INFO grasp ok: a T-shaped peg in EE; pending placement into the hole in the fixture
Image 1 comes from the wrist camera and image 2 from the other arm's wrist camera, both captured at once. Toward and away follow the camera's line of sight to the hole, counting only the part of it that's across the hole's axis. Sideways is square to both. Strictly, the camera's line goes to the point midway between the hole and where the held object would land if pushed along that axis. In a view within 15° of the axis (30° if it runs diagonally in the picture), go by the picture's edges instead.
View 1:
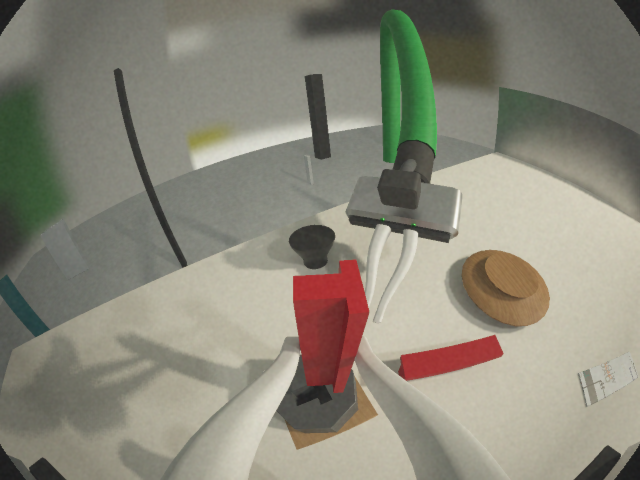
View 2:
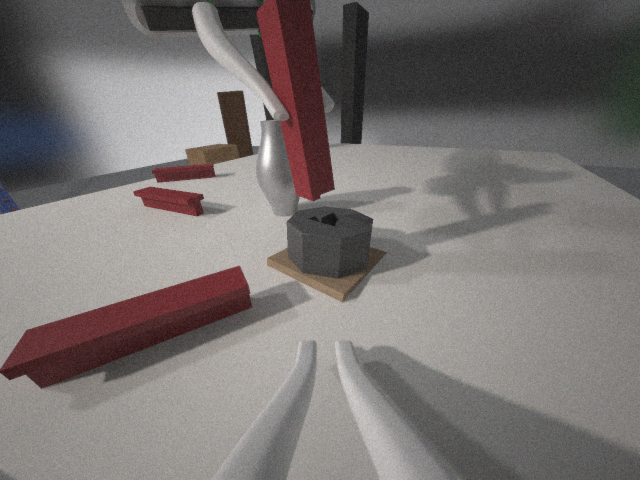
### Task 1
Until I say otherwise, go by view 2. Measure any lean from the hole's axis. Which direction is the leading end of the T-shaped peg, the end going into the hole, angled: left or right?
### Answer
right
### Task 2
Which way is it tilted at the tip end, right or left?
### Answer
right
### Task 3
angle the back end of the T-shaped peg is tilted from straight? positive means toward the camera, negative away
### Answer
+4°
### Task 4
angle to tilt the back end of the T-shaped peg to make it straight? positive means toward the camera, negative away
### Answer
-4°
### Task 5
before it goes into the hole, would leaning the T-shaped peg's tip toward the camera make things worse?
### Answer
no
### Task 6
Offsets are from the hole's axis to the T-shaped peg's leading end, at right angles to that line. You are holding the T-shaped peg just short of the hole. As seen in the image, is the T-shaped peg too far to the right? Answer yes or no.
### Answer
No
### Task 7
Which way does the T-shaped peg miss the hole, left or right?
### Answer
left
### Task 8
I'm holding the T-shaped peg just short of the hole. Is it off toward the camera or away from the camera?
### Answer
It's off toward the camera.
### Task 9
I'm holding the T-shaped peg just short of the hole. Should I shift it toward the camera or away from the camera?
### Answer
I should shift it away from the camera.
